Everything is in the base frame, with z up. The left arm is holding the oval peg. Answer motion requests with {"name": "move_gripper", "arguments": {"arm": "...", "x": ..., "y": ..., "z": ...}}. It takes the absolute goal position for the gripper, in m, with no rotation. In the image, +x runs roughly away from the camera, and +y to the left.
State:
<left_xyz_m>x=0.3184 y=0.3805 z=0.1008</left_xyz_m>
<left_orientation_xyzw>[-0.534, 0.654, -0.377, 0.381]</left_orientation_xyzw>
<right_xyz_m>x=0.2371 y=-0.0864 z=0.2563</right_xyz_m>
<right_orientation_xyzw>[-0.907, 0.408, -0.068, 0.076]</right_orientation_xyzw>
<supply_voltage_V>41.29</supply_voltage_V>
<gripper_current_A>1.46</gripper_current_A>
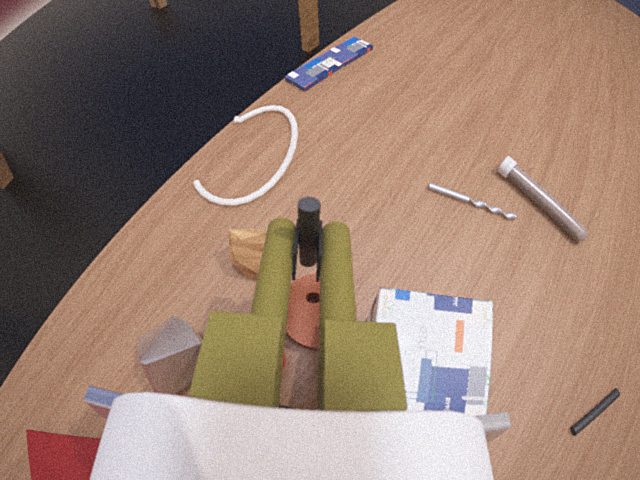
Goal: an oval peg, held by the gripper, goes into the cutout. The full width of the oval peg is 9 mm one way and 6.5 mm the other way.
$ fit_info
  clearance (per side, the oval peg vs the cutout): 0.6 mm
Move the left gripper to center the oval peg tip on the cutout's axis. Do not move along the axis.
{"name": "move_gripper", "arguments": {"arm": "left", "x": 0.3148, "y": 0.3810, "z": 0.1008}}
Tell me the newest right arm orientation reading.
[-0.907, 0.408, -0.068, 0.076]
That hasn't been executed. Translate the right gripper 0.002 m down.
{"name": "move_gripper", "arguments": {"arm": "right", "x": 0.2371, "y": -0.0864, "z": 0.2543}}
